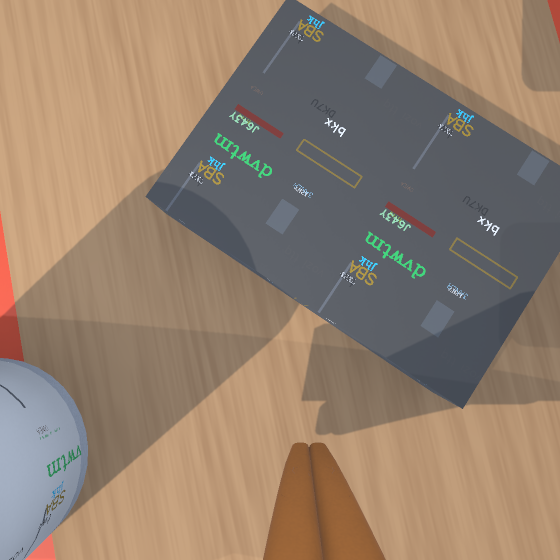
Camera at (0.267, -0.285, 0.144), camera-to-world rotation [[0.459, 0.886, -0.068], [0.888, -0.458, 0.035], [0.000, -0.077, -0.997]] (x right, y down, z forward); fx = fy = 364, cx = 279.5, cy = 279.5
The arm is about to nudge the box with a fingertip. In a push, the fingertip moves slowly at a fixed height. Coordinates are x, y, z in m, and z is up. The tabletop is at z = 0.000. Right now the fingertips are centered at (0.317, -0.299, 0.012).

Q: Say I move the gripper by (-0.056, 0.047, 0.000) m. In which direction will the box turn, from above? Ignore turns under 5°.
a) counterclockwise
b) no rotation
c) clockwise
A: b

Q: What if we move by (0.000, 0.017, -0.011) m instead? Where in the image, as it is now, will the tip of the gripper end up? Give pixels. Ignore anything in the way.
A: (345, 421)
